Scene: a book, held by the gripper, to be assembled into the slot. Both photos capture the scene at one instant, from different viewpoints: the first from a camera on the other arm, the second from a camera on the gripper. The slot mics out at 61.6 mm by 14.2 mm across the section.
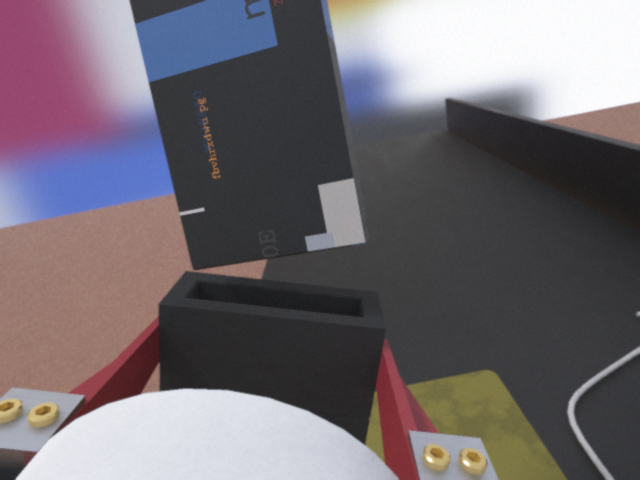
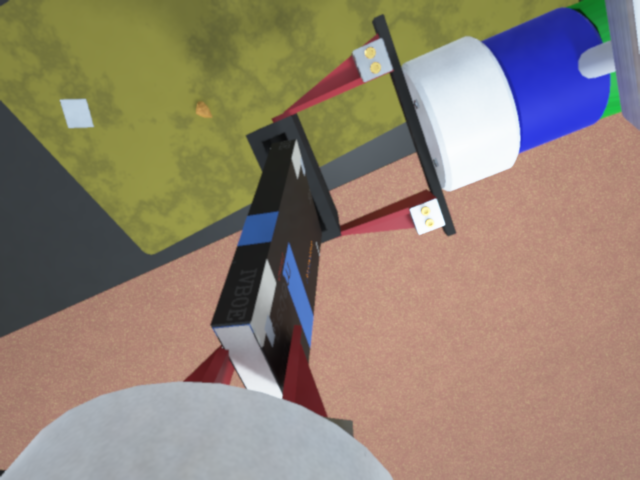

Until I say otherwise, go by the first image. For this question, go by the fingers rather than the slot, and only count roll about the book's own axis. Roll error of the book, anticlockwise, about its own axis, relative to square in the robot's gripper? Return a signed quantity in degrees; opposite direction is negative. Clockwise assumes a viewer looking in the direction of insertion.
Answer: 18.9

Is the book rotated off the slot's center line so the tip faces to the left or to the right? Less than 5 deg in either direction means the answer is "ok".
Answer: right
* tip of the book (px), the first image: (280,254)
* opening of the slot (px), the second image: (295,187)

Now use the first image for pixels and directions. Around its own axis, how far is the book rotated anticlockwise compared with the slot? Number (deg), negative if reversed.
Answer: -10.9
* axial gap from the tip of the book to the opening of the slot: 18.1 mm
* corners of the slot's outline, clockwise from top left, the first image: (198,280), (361,298), (363,316), (186,297)
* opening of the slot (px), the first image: (277,297)
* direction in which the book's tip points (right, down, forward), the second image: [0.07, -0.62, 0.78]
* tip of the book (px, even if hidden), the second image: (298,191)
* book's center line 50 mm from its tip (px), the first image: (249,104)
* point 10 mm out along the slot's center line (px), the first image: (279,272)

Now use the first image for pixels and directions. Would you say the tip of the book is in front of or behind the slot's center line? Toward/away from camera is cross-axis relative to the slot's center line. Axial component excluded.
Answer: in front

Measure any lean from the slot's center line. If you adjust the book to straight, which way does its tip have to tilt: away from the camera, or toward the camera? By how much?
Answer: Away from the camera, 13.1 degrees

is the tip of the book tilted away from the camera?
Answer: no
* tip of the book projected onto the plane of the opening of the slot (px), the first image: (276,301)
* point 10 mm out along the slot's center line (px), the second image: (294,190)
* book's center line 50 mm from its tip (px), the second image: (287,250)
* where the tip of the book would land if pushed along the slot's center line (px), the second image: (300,185)
